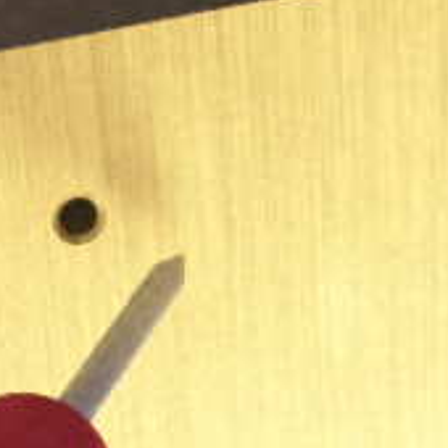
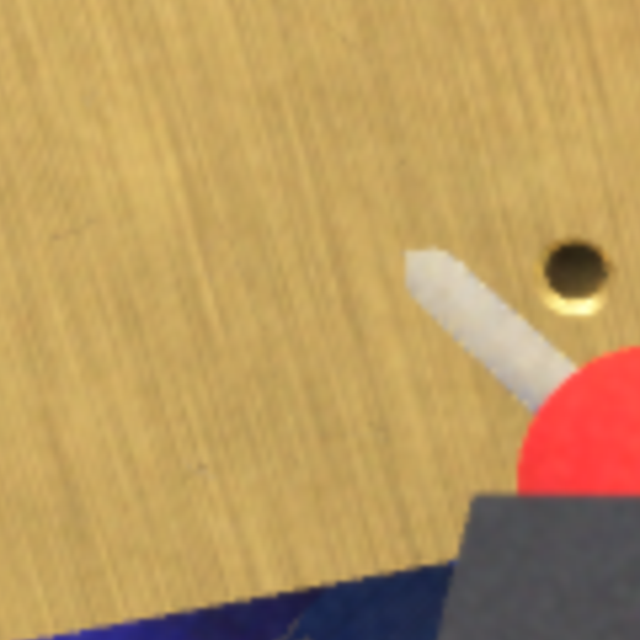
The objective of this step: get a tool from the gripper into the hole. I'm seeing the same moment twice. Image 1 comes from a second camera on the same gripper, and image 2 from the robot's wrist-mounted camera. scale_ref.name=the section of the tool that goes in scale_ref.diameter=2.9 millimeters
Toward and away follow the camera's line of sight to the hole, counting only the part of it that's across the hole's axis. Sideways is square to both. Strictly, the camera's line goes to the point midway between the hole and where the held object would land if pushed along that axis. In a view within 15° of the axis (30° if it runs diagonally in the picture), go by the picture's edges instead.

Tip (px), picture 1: [182, 256]
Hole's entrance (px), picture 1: [79, 219]
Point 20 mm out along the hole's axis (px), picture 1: [111, 320]
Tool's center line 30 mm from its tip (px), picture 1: [61, 428]
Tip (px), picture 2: [408, 253]
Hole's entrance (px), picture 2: [574, 276]
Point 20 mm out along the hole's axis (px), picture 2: [529, 431]
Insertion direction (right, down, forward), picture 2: [0.00, -0.34, 0.94]
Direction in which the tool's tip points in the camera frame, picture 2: [-0.42, -0.24, 0.87]
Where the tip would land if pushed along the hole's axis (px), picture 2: [414, 238]
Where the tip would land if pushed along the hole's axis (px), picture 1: [177, 245]
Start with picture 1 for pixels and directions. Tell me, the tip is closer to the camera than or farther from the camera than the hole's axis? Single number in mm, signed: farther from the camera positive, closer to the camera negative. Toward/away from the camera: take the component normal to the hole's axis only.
5
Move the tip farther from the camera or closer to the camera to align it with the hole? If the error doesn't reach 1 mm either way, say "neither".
Closer
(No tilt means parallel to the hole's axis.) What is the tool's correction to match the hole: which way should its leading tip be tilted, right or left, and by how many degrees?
Left, 24 degrees
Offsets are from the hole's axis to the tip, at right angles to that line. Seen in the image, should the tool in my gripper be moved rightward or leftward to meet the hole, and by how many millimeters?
Leftward, 7 mm
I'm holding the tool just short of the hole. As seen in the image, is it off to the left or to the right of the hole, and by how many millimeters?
To the right, 7 mm
